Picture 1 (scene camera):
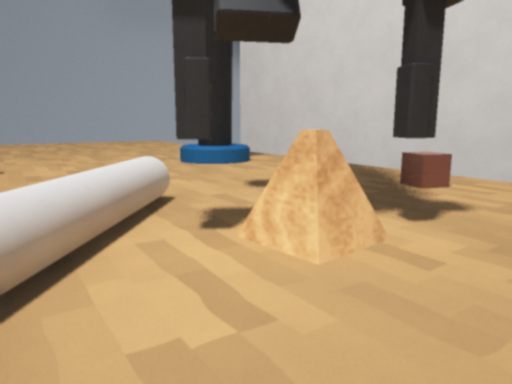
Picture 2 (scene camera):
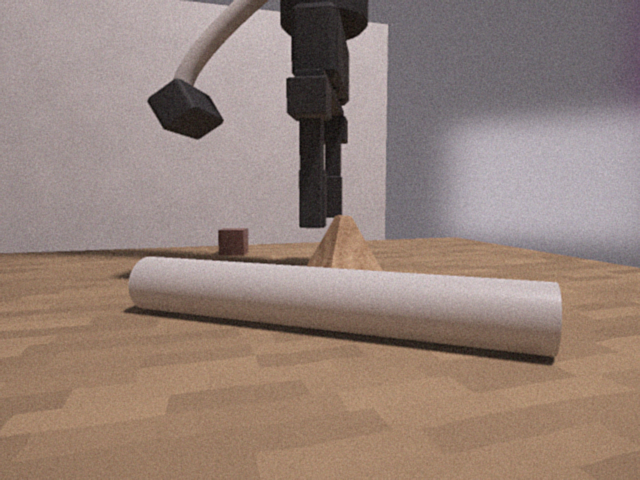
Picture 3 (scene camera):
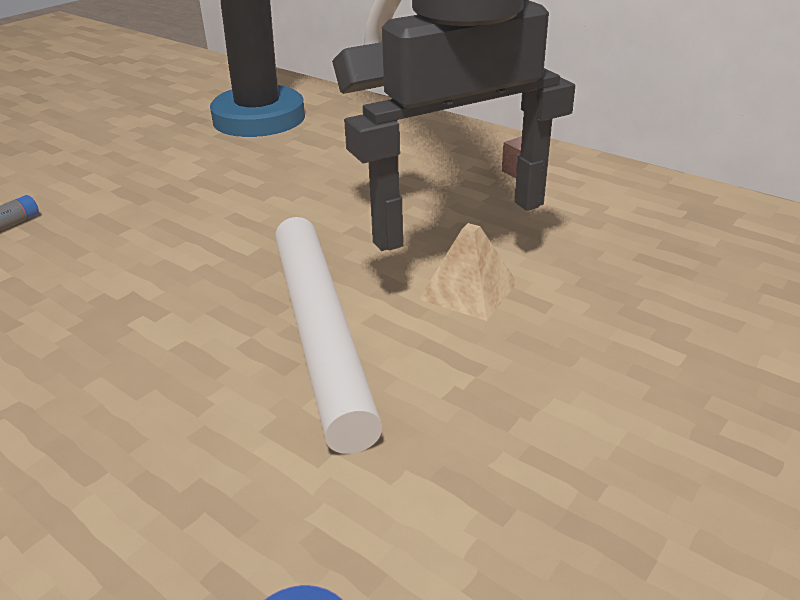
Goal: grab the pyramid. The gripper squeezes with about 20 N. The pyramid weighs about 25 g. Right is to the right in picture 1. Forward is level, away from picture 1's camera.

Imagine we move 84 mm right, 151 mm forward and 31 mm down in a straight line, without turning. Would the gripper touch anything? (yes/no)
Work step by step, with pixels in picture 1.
Path of the gripper's tip: (308, 138) to (383, 168)
Height above the table: 43 mm to 11 mm
After 117 mm, a finger hits the cube at (423, 159).
Answer: yes
